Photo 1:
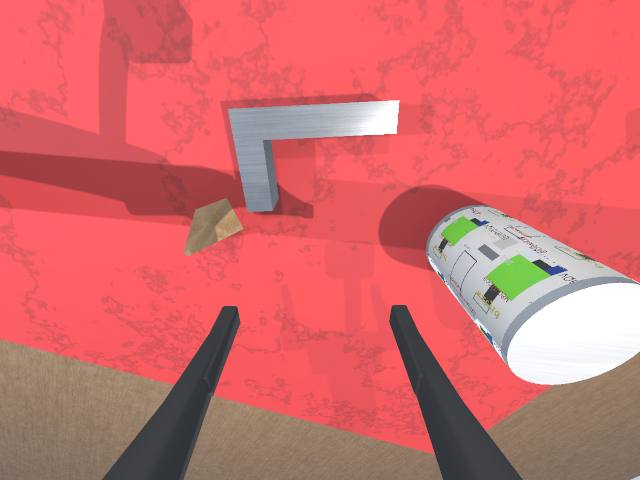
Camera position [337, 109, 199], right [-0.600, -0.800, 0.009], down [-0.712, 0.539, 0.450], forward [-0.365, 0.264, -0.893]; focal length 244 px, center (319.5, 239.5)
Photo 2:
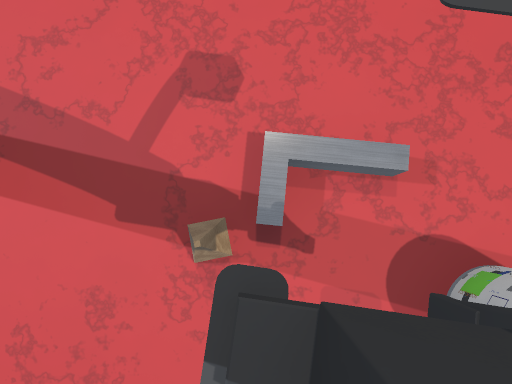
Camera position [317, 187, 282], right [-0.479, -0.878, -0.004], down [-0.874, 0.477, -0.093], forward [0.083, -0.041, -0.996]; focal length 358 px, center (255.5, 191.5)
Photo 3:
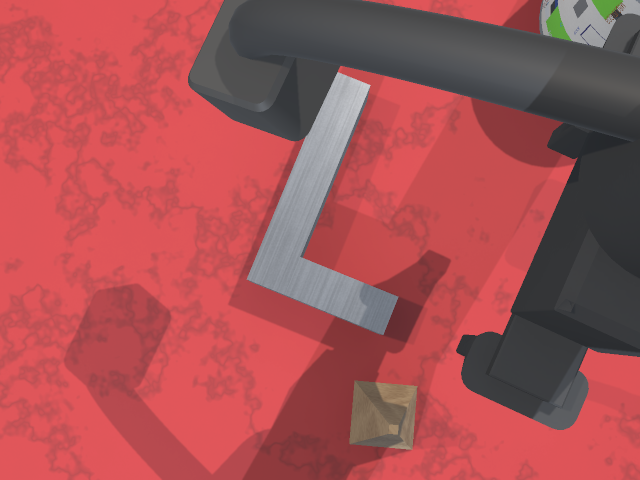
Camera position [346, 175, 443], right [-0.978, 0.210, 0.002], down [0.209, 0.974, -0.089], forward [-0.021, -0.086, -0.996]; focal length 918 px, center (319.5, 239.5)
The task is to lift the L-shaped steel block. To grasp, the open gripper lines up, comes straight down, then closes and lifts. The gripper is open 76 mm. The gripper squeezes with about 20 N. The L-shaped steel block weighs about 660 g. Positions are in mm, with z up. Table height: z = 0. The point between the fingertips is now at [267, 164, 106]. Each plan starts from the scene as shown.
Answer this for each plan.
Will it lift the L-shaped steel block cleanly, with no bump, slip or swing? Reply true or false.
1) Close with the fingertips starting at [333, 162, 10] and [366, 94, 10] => false
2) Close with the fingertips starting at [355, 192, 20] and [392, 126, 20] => false
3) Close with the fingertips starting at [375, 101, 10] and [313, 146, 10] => true
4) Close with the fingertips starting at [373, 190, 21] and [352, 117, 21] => false
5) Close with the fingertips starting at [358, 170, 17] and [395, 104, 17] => false
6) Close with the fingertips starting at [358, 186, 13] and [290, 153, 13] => false
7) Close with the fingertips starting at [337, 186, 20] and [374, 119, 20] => false
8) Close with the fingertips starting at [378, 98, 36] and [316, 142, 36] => false
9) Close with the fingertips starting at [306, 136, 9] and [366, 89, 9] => true
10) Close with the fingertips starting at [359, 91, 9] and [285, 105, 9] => false
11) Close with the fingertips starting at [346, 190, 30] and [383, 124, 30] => false
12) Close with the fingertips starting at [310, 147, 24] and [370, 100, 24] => true
